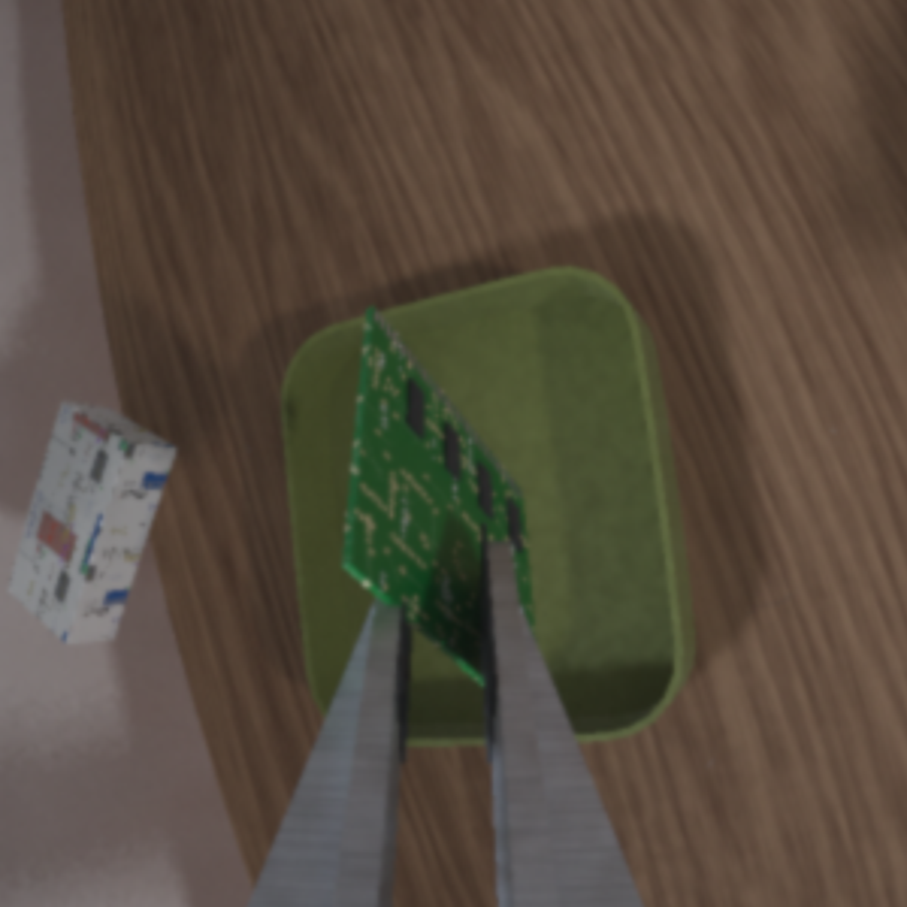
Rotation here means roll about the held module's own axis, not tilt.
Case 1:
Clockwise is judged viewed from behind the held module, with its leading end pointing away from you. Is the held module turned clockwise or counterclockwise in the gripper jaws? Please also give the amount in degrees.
30° counterclockwise
